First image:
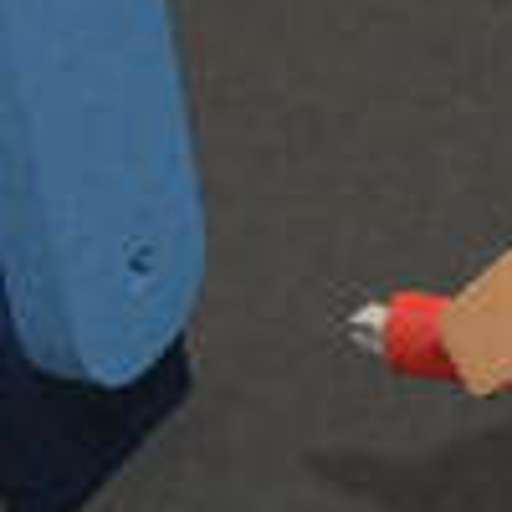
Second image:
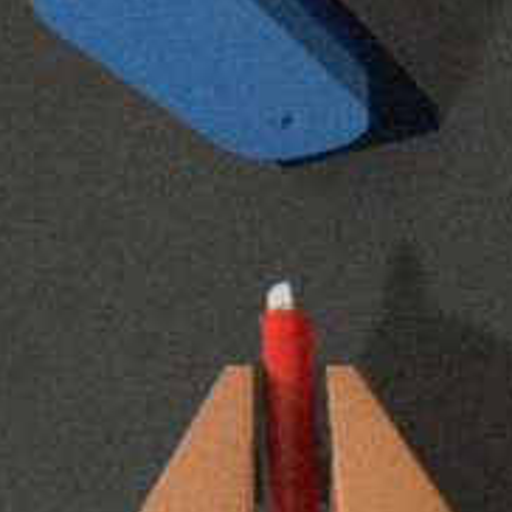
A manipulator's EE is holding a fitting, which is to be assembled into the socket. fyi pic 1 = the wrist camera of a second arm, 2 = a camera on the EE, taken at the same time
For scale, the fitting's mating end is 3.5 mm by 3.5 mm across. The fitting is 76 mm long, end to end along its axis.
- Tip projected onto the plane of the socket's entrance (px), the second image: (283, 127)
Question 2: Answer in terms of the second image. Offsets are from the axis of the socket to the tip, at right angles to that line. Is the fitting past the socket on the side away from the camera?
Yes
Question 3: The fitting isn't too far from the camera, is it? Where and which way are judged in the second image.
Yes, it is.
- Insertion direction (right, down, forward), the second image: [0.00, -0.94, 0.35]
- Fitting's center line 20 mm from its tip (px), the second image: (290, 422)
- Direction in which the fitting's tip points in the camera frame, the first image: [-0.94, -0.15, 0.32]
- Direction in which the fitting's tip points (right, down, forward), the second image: [-0.03, -0.93, 0.38]
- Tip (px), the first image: (353, 325)
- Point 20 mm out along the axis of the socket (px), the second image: (289, 246)
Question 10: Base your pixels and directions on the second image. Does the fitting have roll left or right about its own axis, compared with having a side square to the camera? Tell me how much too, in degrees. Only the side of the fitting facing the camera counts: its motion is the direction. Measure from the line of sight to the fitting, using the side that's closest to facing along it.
Can't tell exactly from this view: somewhere between 53° left and 0°. I'd look again from closer, or from another side.
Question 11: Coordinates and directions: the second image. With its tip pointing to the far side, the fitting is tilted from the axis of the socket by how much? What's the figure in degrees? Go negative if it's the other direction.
2
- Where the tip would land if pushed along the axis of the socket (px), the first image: (136, 282)
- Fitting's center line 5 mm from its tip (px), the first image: (398, 332)
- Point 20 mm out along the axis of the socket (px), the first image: (310, 302)
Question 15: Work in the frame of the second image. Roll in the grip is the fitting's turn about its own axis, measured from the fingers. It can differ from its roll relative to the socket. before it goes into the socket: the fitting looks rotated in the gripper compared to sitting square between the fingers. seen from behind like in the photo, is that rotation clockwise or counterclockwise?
counterclockwise
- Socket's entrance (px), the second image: (288, 123)
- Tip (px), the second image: (284, 286)
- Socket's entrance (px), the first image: (142, 269)
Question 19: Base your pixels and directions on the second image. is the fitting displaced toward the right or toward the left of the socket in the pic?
toward the left
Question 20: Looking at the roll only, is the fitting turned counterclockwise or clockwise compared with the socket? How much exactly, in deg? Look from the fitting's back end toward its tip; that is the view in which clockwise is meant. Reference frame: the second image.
Unclear from this view: somewhere between 30° clockwise and 6° counterclockwise. I'd look again from closer, or from another side.
